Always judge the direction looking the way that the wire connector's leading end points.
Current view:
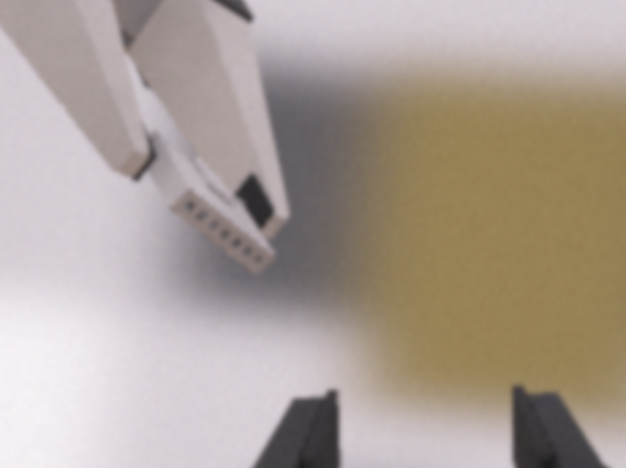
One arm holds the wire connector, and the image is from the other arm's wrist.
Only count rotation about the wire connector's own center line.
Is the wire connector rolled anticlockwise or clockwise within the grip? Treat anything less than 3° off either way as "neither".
Anticlockwise
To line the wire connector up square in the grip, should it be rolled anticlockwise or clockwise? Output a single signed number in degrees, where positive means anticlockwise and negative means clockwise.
-14
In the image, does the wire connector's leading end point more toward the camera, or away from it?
Toward
